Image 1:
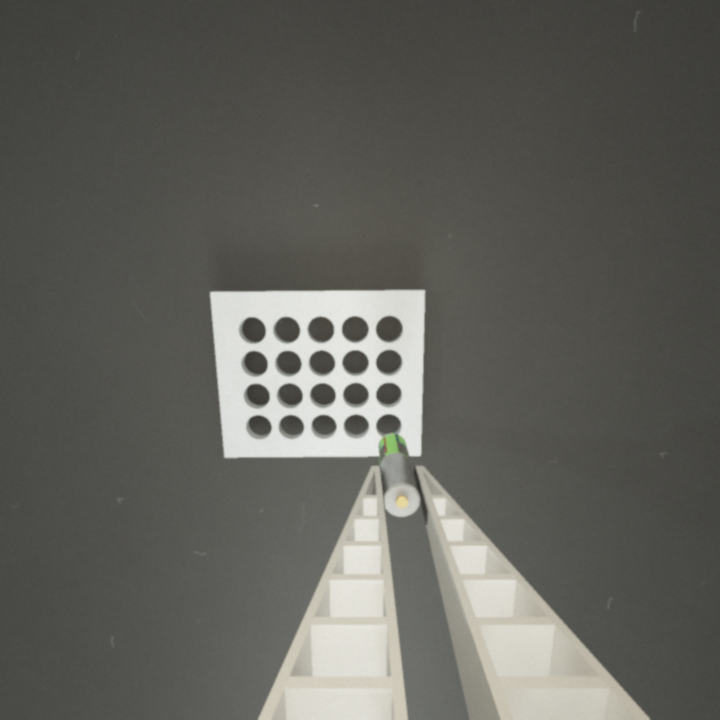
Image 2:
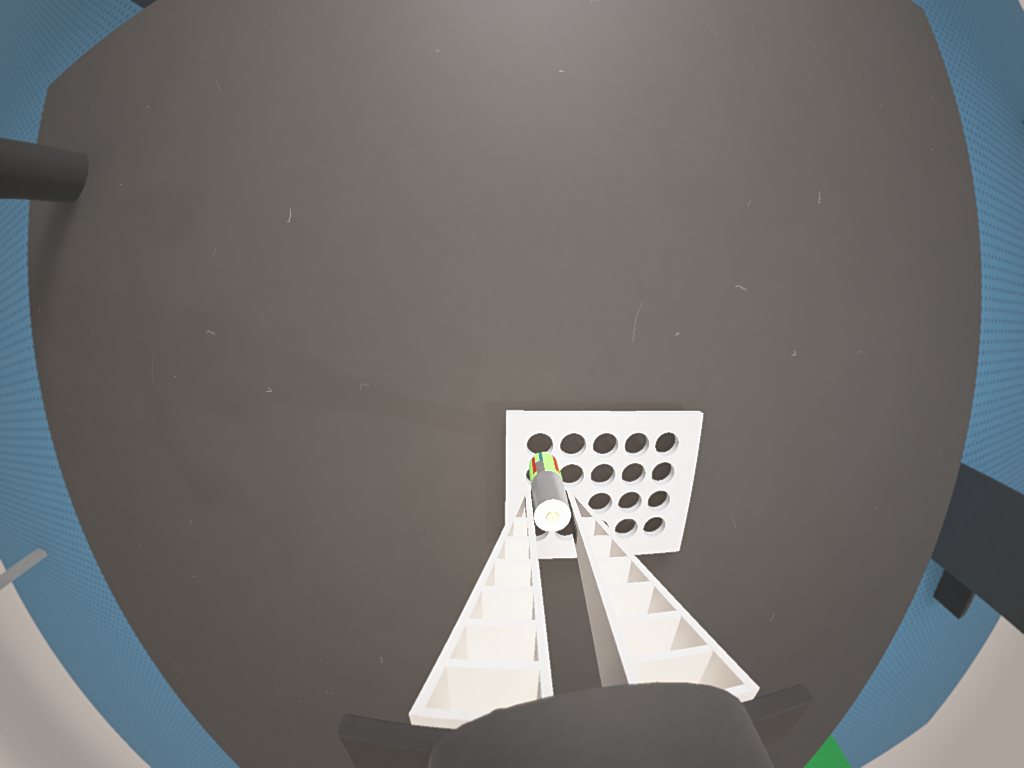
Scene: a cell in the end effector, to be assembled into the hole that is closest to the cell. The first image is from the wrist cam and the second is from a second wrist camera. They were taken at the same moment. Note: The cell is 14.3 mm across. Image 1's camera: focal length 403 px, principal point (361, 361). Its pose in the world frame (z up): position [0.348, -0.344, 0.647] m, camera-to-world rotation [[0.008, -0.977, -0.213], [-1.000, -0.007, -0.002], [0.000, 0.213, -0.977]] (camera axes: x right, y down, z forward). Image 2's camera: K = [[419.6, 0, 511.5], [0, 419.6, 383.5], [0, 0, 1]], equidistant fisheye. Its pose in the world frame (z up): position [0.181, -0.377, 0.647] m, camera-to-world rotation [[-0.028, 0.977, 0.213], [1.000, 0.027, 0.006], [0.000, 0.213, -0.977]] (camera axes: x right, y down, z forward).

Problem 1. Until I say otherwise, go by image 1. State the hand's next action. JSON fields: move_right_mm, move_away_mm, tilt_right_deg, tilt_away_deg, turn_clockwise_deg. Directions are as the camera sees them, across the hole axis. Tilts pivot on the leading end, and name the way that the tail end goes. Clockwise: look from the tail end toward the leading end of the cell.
{"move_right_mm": 0.0, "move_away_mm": 0.0, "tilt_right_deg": 0, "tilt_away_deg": 0, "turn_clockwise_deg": 0}
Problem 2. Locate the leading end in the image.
(392, 446)
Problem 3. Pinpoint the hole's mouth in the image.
(388, 426)
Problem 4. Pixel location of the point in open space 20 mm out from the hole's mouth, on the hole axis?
(391, 440)
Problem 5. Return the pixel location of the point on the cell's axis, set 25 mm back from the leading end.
(396, 469)
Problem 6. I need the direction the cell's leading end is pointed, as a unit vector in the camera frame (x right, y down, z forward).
[0.00, -0.21, 0.98]
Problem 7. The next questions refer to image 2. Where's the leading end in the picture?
(543, 465)
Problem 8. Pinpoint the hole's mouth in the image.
(539, 445)
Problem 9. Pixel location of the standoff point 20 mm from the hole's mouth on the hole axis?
(542, 459)
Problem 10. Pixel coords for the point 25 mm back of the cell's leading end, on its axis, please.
(547, 487)
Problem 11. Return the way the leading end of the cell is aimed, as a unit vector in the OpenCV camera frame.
[0.00, -0.21, 0.98]
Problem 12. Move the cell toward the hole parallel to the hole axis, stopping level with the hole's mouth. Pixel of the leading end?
(539, 445)
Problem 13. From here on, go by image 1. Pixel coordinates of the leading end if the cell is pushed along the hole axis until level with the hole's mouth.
(388, 426)
